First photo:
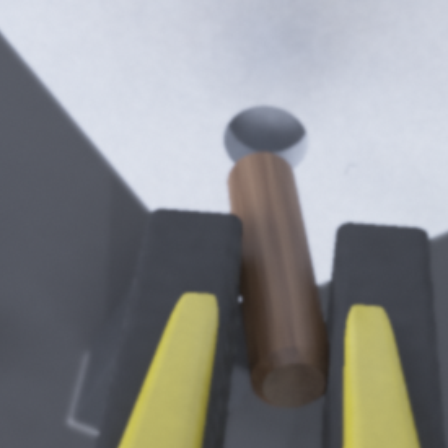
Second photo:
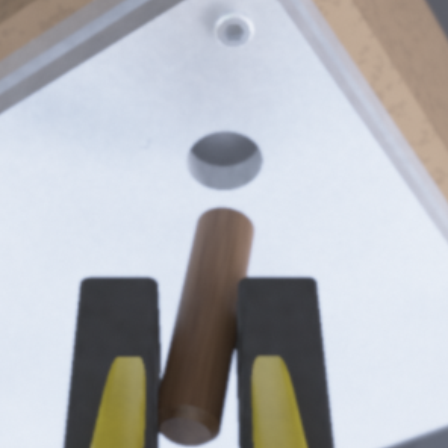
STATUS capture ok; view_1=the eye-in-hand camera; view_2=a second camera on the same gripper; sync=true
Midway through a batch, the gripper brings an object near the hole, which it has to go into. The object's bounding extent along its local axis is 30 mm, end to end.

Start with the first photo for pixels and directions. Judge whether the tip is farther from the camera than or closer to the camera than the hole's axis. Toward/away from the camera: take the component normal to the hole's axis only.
closer
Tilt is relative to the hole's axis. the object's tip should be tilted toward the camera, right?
yes
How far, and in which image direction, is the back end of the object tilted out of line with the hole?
9° to the right
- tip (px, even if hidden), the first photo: (260, 175)
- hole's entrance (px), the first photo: (265, 141)
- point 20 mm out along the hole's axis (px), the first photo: (252, 260)
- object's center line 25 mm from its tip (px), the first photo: (287, 344)
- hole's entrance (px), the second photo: (224, 161)
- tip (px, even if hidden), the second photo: (226, 222)
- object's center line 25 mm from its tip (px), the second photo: (192, 393)
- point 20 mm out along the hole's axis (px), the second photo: (227, 280)
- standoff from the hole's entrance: 8.9 mm
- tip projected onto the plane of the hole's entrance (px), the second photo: (225, 173)
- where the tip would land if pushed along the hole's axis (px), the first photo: (265, 127)
